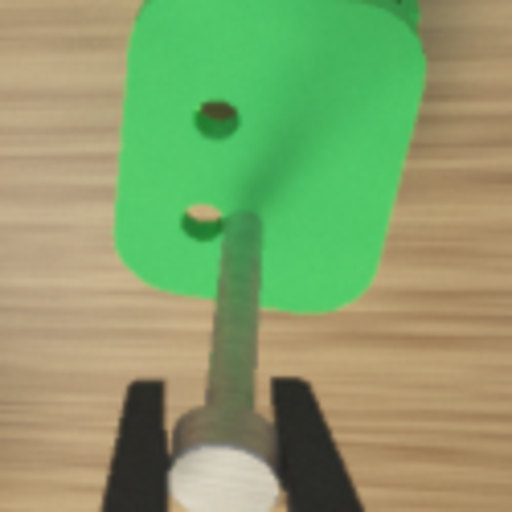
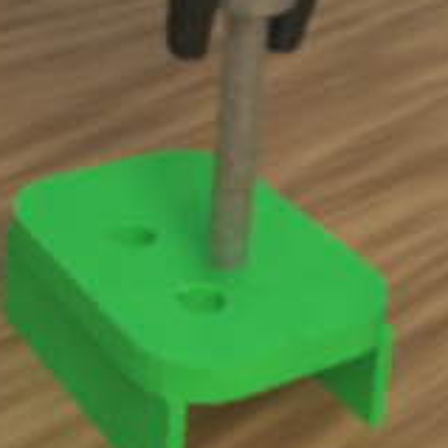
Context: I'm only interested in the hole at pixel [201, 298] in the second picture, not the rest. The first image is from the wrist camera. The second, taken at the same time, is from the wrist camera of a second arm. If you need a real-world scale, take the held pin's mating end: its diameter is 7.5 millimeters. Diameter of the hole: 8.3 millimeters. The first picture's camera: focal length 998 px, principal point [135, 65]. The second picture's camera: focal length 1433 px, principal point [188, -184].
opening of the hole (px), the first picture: [202, 224]
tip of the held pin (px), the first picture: [244, 226]
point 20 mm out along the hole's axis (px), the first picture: [192, 295]
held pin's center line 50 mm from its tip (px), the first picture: [226, 444]
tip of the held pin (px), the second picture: [227, 259]
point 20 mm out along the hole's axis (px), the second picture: [209, 194]
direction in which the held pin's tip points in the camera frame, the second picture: [-0.07, 0.97, 0.24]
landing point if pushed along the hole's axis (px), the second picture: [225, 277]
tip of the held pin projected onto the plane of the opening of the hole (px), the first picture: [244, 214]

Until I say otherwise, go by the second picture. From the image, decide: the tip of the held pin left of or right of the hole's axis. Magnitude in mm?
right, 4.0 mm

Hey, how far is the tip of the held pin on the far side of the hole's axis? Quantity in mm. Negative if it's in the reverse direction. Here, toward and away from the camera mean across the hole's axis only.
7.4

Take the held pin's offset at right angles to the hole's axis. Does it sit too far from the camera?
Yes.

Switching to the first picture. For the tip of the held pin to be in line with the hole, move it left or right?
left
